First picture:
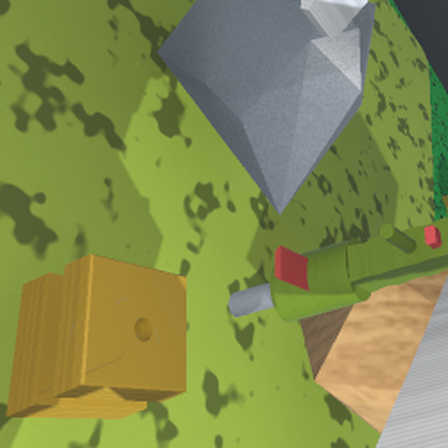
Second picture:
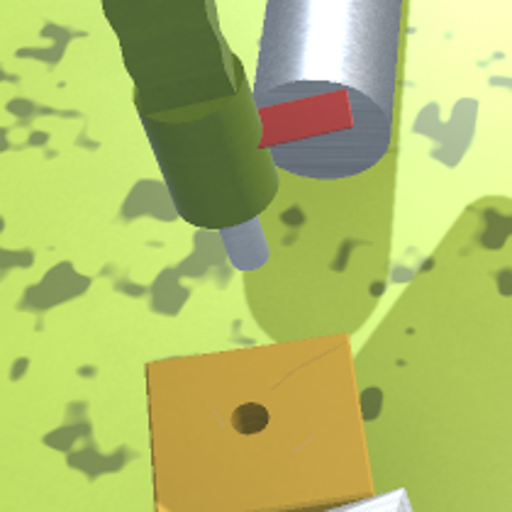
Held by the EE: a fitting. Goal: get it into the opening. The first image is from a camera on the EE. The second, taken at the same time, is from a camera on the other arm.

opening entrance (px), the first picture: (143, 329)
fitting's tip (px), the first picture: (235, 305)
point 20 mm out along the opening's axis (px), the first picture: (232, 291)
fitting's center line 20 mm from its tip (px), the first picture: (339, 275)
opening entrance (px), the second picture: (249, 418)
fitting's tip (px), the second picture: (250, 256)
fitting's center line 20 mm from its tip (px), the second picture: (199, 113)
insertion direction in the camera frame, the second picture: [0.04, 0.59, 0.81]
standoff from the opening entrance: 23.2 mm
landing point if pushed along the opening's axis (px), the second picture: (274, 384)
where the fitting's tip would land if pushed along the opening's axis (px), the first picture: (128, 350)
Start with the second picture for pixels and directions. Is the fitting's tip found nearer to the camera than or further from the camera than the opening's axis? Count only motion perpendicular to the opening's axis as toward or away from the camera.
further
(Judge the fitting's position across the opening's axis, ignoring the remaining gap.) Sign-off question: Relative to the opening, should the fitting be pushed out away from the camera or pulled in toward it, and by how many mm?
In toward the camera, 3.9 mm
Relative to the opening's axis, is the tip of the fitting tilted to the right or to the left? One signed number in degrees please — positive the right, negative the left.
+6
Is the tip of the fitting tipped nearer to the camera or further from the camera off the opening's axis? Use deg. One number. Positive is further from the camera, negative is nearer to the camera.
-5
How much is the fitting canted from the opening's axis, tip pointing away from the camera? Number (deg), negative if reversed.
-5
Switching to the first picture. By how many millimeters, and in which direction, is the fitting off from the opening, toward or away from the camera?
4.7 mm toward the camera
